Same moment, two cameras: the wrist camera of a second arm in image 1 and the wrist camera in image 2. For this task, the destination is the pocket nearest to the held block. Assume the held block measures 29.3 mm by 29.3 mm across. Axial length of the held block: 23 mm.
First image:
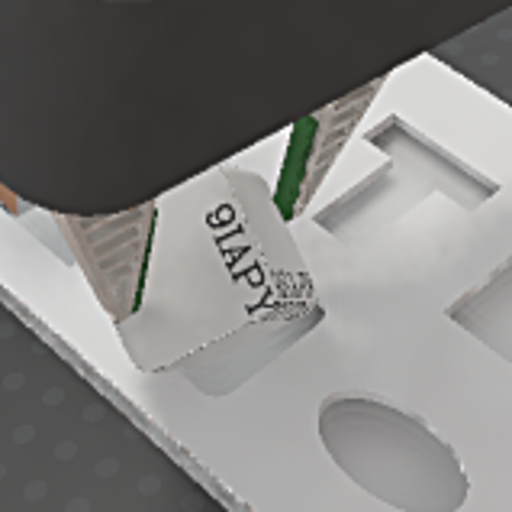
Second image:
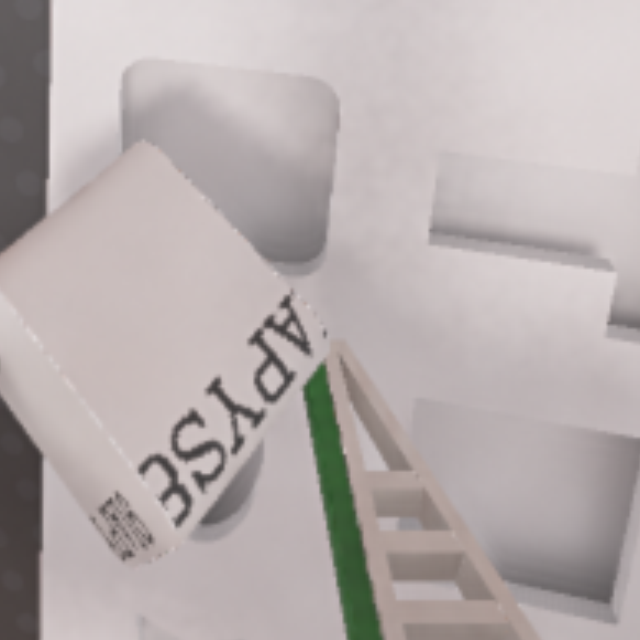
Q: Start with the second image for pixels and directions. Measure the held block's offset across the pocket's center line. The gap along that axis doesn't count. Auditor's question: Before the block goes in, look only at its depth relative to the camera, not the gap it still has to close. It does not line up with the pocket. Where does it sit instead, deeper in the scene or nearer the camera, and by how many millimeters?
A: Deeper in the scene, 4.2 mm
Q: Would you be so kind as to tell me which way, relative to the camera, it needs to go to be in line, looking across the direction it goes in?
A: Toward the camera
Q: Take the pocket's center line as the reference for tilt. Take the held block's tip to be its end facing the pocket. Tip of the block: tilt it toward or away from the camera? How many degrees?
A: Away, 25.0°
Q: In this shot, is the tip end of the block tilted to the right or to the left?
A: It's tilted to the right.
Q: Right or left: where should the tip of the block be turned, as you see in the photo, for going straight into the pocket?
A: left
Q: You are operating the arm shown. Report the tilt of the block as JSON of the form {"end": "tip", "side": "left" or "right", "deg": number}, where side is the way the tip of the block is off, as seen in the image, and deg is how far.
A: {"end": "tip", "side": "right", "deg": 31.3}
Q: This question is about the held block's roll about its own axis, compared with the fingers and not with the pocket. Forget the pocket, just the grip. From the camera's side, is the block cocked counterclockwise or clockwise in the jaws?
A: clockwise
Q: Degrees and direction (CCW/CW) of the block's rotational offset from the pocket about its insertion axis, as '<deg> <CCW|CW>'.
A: 24.5 CW
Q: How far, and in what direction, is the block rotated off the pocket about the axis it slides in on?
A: 24.5 degrees clockwise
